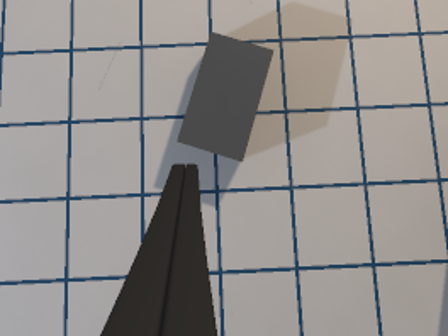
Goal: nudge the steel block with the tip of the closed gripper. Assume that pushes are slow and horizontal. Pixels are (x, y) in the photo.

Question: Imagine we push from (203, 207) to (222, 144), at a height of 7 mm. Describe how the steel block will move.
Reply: It slides along with almost no turn.
